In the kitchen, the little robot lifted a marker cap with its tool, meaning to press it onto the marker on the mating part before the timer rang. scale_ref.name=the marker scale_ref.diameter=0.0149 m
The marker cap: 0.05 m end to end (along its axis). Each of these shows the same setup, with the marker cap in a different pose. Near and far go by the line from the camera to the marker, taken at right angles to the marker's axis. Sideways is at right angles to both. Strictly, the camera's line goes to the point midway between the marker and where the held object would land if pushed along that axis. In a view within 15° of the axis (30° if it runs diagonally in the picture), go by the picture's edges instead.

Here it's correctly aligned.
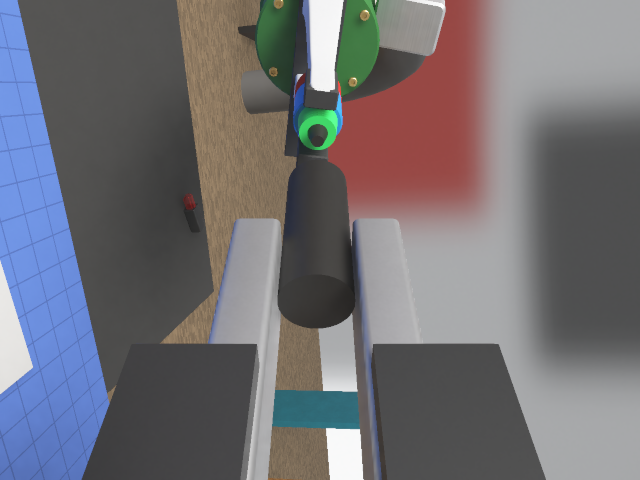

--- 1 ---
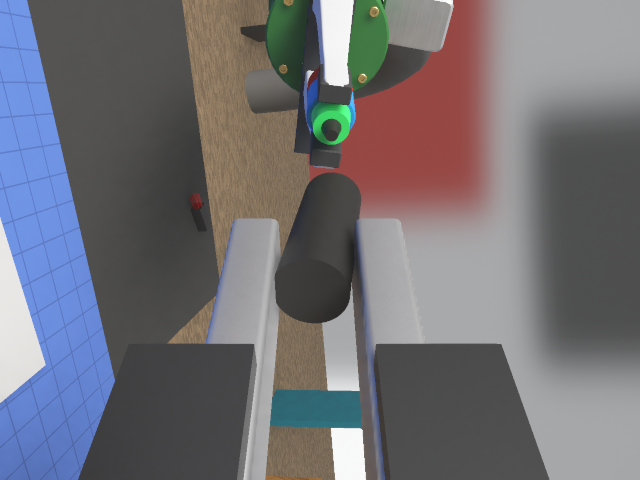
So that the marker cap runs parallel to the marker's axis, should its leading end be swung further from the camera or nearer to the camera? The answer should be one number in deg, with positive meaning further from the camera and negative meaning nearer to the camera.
-9.4

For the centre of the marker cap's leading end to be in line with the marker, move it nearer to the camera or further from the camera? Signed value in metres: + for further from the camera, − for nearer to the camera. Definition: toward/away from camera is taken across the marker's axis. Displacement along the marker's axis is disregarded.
-0.0056

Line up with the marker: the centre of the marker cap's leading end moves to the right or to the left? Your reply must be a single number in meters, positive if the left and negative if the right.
-0.0004

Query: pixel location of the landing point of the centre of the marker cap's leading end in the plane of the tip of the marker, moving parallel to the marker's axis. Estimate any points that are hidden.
(330, 149)

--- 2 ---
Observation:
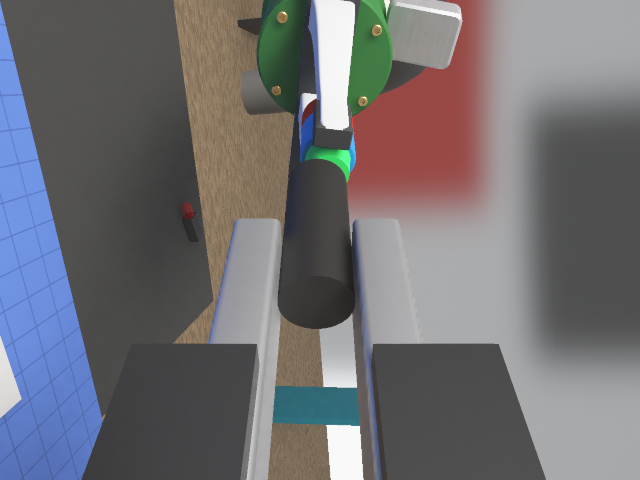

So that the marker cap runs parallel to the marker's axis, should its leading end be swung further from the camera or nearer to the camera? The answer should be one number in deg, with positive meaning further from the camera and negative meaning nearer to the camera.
0.0

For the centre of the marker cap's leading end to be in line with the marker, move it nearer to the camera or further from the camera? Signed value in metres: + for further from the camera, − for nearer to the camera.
0.0011

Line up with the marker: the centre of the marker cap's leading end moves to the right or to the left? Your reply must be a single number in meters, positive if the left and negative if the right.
-0.0035

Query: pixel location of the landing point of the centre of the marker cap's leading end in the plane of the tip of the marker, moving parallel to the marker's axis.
(317, 182)

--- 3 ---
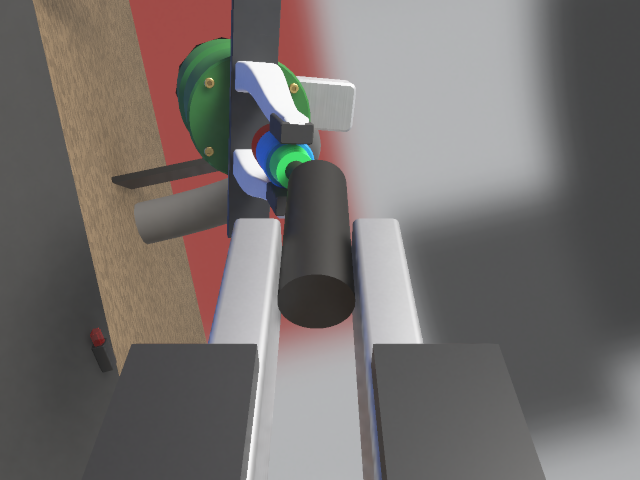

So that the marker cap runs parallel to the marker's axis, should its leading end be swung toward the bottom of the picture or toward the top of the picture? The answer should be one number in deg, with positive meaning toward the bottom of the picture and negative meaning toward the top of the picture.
15.2

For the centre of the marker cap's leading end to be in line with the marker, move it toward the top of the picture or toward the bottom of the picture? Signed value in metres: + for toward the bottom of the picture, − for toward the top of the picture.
0.0013

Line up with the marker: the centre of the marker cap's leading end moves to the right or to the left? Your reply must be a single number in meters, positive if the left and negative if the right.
0.0020

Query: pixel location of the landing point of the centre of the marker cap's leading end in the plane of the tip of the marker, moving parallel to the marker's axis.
(305, 171)

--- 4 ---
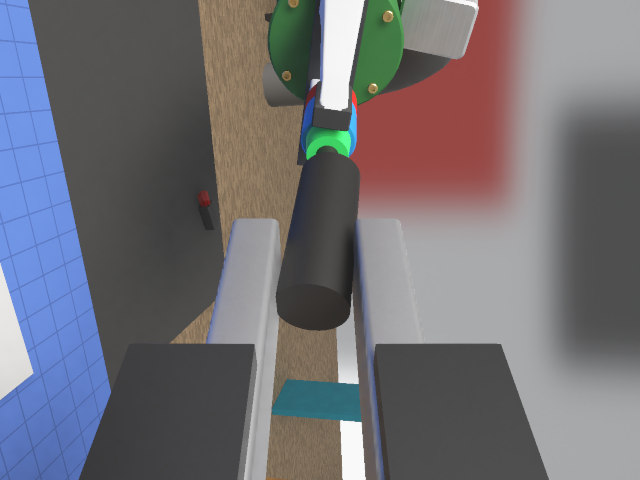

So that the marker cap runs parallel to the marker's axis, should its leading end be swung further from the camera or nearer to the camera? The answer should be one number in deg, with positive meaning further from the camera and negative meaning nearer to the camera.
5.3

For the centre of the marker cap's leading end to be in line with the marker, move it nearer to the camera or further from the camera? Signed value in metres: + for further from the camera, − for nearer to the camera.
-0.0002

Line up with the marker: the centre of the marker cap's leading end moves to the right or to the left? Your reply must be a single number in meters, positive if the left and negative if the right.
0.0016

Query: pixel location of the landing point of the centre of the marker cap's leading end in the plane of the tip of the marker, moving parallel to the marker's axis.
(331, 166)

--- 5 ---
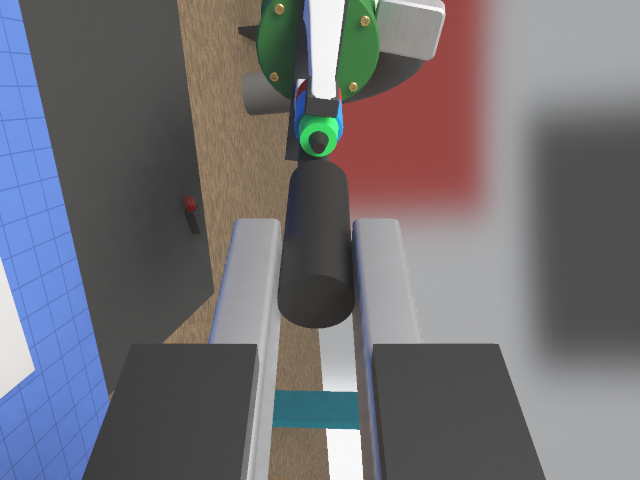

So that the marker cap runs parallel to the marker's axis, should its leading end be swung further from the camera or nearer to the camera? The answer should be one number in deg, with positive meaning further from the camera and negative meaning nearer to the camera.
0.0

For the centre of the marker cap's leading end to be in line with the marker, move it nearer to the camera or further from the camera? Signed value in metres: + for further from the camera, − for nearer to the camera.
0.0027

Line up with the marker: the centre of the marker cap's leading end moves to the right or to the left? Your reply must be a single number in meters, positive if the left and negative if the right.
0.0001

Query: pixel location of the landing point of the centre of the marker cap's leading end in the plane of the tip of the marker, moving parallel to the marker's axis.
(318, 141)

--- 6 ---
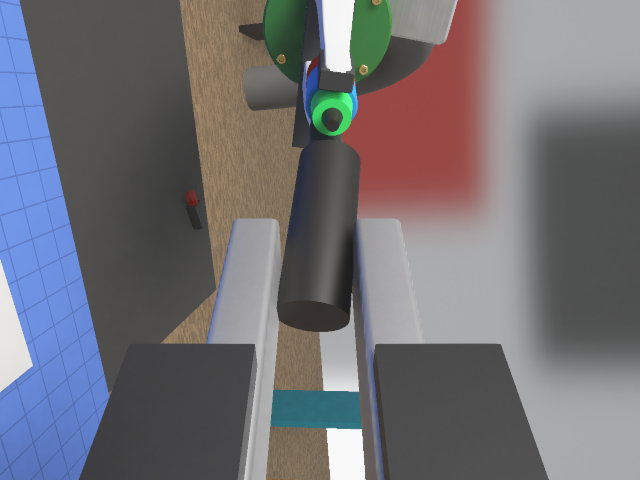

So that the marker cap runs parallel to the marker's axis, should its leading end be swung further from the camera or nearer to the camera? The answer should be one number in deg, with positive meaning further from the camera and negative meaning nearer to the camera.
17.7

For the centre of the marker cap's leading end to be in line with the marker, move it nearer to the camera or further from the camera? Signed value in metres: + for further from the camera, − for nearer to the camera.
0.0012

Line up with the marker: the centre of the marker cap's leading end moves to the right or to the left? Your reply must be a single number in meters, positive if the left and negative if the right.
-0.0011

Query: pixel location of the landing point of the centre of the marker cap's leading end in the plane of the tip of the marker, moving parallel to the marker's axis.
(328, 122)

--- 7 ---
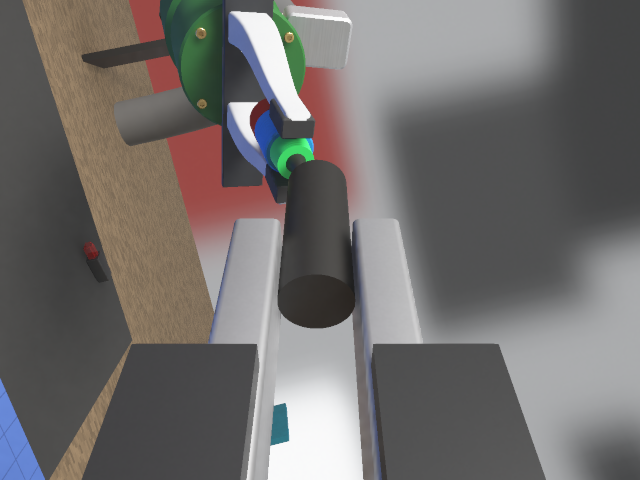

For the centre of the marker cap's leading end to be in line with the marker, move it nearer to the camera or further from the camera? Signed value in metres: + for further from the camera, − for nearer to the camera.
0.0052

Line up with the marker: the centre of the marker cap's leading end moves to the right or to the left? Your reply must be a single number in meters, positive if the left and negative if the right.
0.0026

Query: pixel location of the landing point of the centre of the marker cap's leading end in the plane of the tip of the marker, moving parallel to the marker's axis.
(300, 156)
